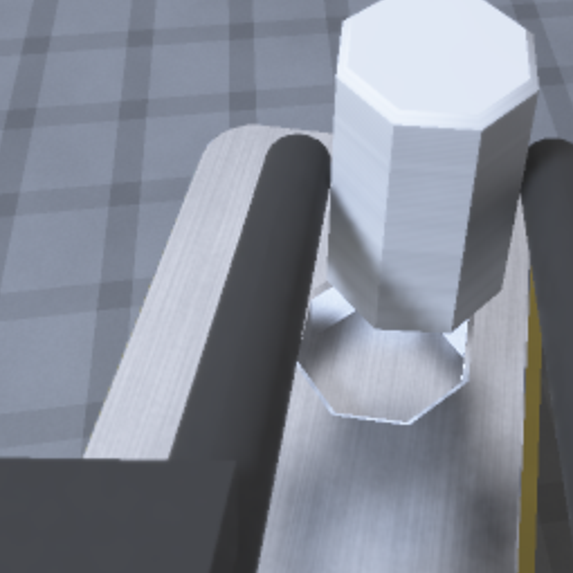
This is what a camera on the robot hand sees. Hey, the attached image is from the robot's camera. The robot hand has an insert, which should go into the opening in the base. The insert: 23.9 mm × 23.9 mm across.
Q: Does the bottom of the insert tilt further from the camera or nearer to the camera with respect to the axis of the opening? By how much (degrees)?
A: 0 deg
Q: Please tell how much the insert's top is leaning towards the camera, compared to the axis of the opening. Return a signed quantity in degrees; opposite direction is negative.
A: 0
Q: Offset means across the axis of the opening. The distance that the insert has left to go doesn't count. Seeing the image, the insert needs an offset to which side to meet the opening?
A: The left
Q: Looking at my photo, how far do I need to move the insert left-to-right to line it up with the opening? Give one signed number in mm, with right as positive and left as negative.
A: -4 mm
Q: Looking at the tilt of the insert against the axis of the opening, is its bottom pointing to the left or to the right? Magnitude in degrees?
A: Left, 2 deg
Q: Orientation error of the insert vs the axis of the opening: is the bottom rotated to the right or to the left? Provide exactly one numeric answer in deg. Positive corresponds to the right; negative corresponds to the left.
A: -2
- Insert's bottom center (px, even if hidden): [414, 260]
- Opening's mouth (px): [384, 336]
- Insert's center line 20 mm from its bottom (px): [425, 161]
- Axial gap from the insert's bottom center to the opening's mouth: 18 mm
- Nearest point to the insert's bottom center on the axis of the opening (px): [387, 257]
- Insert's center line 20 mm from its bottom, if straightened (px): [420, 160]
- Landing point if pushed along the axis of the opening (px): [409, 338]
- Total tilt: 2 deg
